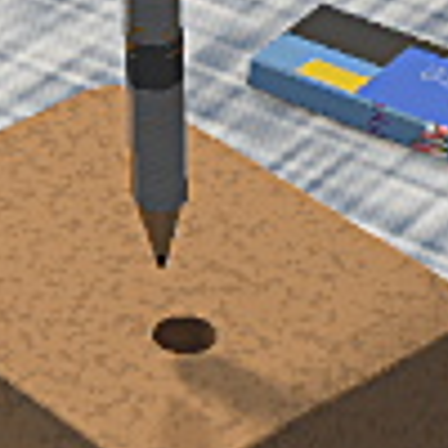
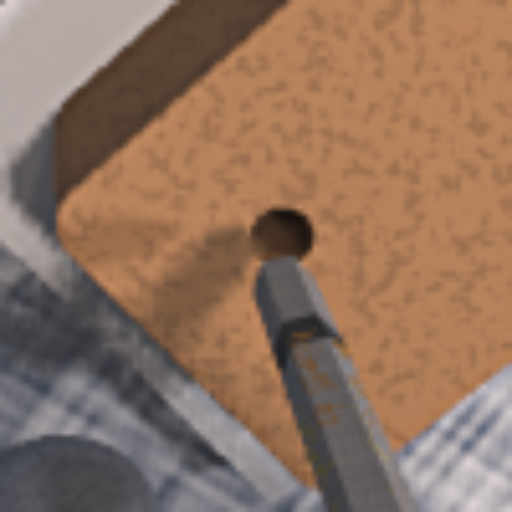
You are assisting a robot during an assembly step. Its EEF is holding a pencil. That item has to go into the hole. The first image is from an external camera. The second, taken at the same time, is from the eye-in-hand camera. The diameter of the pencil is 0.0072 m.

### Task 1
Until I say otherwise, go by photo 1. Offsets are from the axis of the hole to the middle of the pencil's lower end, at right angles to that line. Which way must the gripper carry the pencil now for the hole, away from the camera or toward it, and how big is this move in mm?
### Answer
Away from the camera, 3.2 mm.
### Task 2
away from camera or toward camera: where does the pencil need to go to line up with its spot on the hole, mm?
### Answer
away from camera, 3.2 mm
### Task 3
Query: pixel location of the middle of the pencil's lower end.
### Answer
x=161, y=267
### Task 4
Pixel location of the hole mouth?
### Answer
x=185, y=334
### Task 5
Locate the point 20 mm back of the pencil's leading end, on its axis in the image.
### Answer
x=156, y=129
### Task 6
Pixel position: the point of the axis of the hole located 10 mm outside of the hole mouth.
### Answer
x=187, y=269
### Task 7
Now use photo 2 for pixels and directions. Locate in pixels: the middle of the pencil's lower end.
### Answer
x=270, y=252
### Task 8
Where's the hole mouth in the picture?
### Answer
x=282, y=237
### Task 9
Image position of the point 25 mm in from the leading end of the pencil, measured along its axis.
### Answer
x=302, y=335
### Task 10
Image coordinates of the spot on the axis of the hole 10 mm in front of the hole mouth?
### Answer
x=293, y=269
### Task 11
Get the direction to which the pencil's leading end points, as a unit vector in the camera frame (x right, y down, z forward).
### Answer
[-0.01, -0.28, 0.96]
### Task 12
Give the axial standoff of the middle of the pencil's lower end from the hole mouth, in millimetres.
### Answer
12.5 mm
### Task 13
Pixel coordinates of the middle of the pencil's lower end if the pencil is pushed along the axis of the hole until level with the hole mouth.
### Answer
x=257, y=213
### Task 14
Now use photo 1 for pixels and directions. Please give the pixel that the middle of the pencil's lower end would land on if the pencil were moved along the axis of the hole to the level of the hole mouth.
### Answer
x=159, y=349
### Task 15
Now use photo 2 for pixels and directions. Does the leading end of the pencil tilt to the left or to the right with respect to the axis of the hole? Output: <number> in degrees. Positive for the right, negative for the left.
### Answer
-1.3
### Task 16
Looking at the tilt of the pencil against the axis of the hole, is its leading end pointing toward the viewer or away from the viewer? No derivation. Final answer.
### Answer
Away
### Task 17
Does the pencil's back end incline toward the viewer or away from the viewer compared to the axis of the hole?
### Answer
Toward
